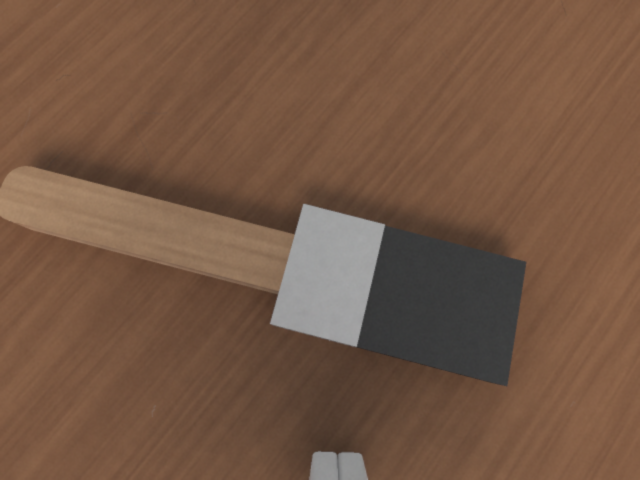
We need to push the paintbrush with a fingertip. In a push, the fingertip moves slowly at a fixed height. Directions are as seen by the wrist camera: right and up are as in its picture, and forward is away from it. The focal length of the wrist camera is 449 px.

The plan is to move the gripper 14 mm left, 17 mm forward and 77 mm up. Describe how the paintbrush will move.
It slides, and turns counterclockwise by about 15° (seen from above).

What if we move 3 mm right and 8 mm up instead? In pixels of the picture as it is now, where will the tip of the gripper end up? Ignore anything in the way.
(346, 442)
